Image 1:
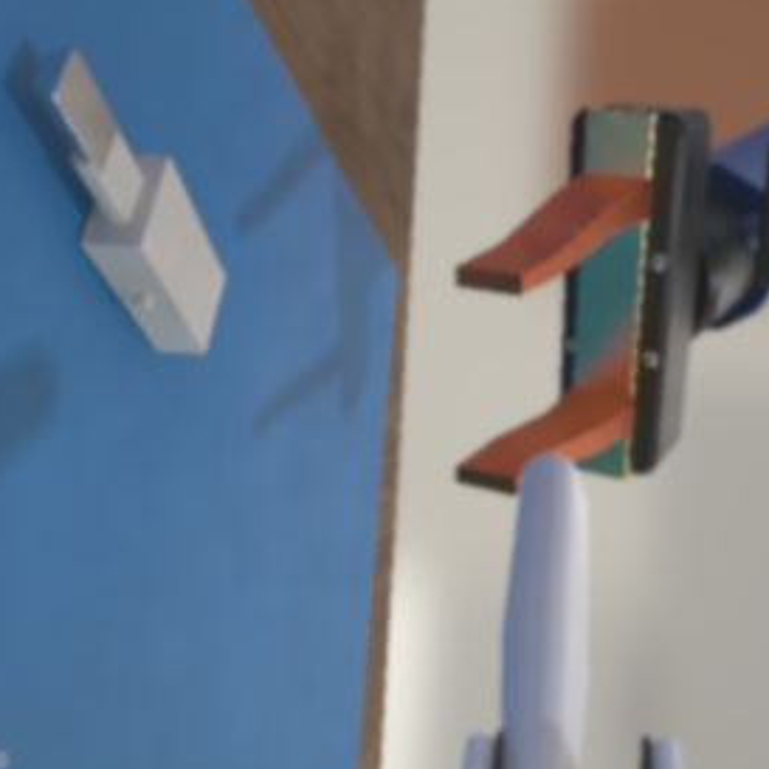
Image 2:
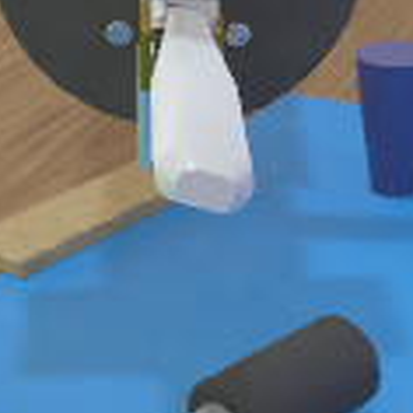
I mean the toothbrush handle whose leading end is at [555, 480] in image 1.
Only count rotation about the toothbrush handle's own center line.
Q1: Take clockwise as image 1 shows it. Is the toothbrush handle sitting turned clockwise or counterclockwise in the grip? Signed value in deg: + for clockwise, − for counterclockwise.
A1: -16

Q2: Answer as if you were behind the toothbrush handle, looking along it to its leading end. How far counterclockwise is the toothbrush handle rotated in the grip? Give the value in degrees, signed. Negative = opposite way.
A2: +16

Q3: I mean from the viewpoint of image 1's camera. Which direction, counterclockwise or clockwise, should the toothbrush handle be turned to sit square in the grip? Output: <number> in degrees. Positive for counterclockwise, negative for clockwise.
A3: -16

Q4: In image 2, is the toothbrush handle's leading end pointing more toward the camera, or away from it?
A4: toward
